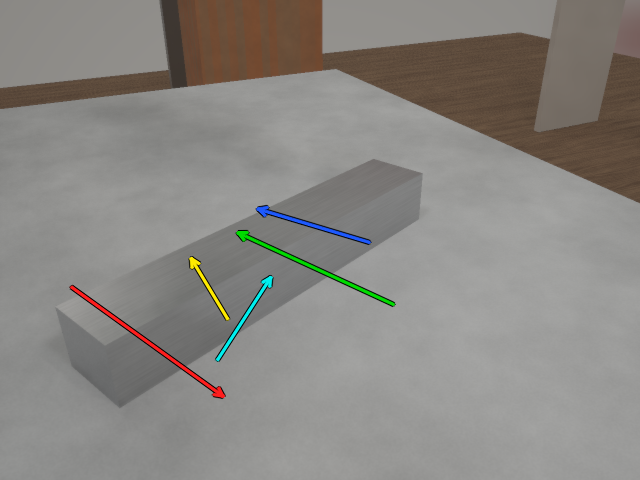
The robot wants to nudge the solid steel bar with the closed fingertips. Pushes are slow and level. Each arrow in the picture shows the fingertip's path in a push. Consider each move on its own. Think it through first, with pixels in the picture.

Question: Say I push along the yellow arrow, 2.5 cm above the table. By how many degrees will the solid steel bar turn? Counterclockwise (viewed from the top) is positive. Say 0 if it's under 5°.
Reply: Center of mass: (277, 253)
Path: (227, 318) to (191, 258)
Looking along the push, its line passes 4.4 cm left of the center of mass.
Pushing on the left turns it clockwise.
Answer: -20

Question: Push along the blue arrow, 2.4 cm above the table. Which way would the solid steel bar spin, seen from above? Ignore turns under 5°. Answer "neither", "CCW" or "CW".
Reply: Center of mass: (277, 253)
Path: (369, 242) to (258, 209)
Looking along the push, its line passes 2.2 cm right of the center of mass.
Pushing on the right turns it counterclockwise.
Answer: CCW

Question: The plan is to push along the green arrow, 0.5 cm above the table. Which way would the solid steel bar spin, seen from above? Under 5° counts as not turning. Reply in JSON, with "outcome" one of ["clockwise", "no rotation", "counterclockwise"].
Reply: Center of mass: (277, 253)
Path: (393, 304) to (238, 232)
Looking along the push, its line passes 1.4 cm right of the center of mass.
Pushing on the right turns it counterclockwise.
Answer: {"outcome": "counterclockwise"}

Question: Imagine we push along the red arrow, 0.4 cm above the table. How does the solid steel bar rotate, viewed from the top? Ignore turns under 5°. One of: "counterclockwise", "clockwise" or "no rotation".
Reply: Center of mass: (277, 253)
Path: (71, 287) to (222, 396)
Looking along the push, its line passes 7.7 cm right of the center of mass.
Pushing on the right turns it counterclockwise.
Answer: counterclockwise
